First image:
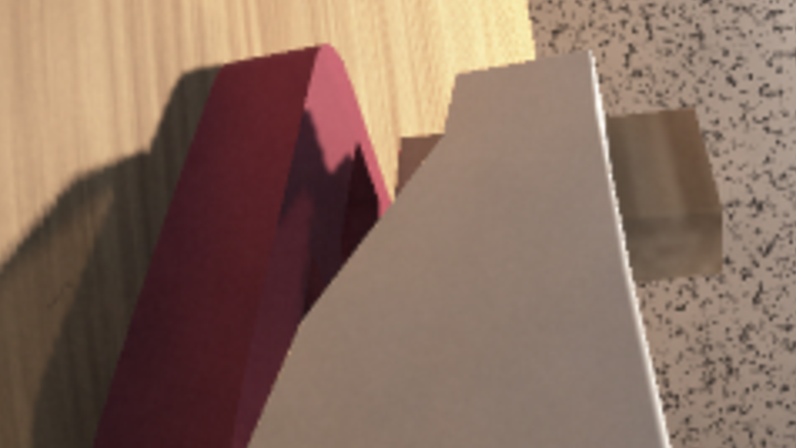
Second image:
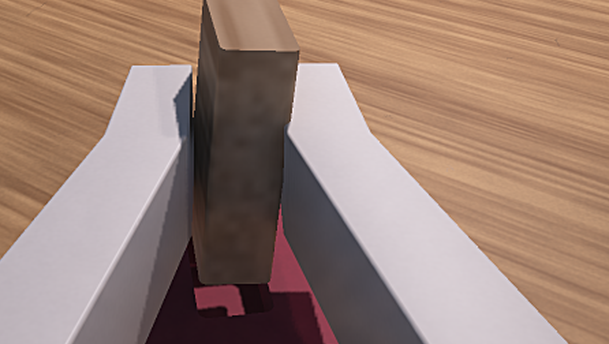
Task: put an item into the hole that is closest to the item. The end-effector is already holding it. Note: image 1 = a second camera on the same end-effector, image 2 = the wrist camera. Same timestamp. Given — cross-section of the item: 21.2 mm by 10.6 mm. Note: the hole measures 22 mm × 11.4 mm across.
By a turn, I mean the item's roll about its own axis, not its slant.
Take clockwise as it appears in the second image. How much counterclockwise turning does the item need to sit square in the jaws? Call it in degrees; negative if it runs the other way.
-7
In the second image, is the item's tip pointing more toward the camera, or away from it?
away
